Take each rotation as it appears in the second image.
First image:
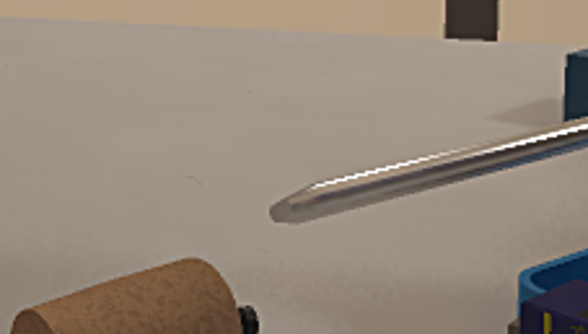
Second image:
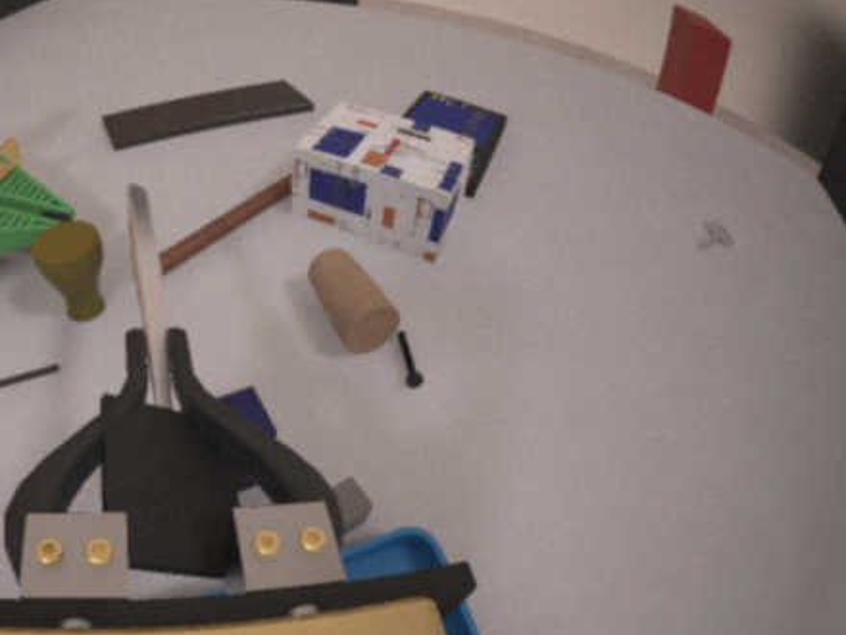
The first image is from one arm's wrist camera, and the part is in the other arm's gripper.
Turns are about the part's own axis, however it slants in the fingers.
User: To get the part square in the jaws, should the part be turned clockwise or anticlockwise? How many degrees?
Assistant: anticlockwise, 23°
